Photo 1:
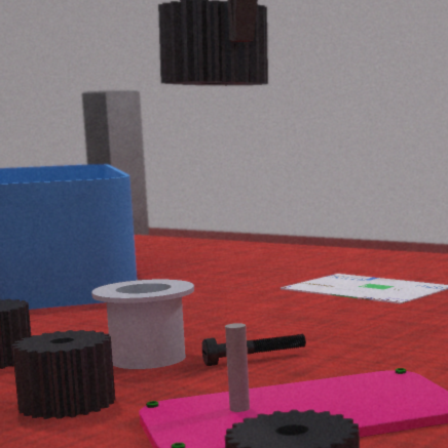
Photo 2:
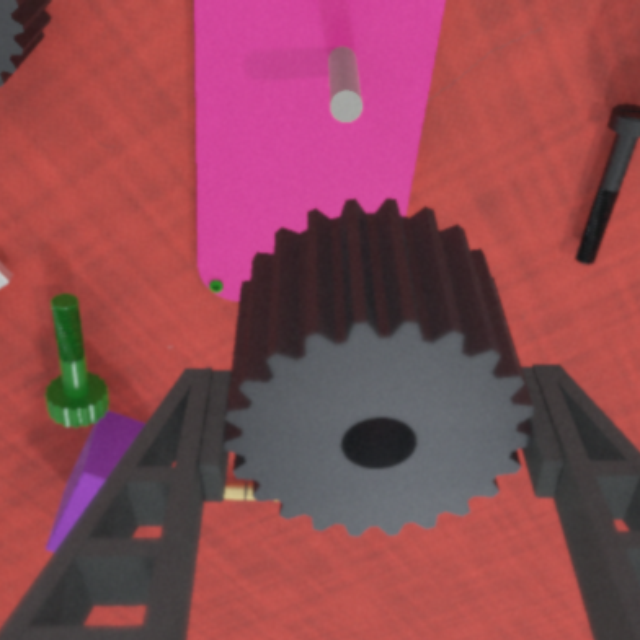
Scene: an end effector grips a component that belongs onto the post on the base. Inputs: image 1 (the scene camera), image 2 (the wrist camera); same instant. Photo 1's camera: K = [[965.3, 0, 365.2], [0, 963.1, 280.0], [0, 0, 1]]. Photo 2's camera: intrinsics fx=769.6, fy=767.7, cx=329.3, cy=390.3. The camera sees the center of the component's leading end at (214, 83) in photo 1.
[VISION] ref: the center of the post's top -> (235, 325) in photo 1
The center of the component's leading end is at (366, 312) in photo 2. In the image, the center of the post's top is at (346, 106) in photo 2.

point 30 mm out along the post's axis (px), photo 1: (230, 236)
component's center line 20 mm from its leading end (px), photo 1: (213, 19)
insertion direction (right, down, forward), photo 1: [0.03, 0.98, 0.18]
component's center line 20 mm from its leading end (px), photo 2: (376, 419)
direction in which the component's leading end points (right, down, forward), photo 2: [-0.02, -0.68, 0.73]
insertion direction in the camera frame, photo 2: [-0.02, -0.66, 0.75]
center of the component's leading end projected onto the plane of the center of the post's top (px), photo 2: (347, 93)
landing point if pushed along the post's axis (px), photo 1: (227, 326)
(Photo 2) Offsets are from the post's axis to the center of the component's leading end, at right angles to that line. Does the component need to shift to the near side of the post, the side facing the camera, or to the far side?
far
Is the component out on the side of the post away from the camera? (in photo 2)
No
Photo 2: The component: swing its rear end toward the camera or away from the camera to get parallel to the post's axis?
toward
